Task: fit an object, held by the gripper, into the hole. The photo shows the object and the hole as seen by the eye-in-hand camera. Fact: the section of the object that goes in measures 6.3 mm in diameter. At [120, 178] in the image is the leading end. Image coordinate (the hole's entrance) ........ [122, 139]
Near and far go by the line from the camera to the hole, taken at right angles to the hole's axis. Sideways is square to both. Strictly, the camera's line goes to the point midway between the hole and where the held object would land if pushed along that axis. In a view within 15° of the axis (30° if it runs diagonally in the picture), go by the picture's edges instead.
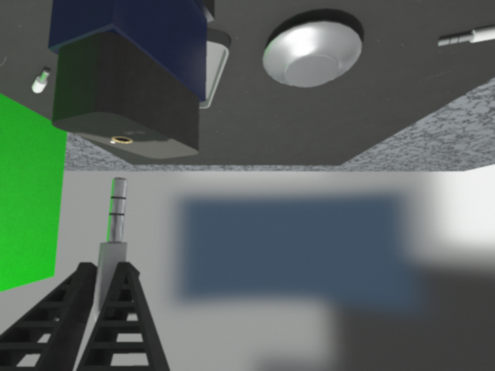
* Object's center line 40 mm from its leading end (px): [111, 265]
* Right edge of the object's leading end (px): [125, 178]
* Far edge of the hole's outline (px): [122, 141]
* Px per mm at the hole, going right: 2.4
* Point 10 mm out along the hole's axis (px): [121, 159]
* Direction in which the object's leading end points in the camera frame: [0.02, -0.99, 0.13]
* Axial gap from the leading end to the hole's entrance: 19 mm
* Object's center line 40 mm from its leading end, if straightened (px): [115, 265]
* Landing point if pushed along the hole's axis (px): [122, 139]
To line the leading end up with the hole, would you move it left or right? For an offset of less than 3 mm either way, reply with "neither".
neither
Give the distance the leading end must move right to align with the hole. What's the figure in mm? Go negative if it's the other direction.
0
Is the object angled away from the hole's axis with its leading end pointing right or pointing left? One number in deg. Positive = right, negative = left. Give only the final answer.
+2
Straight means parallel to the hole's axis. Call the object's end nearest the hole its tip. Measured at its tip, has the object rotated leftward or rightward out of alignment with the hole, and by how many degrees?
Rightward, 2°
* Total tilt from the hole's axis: 2°
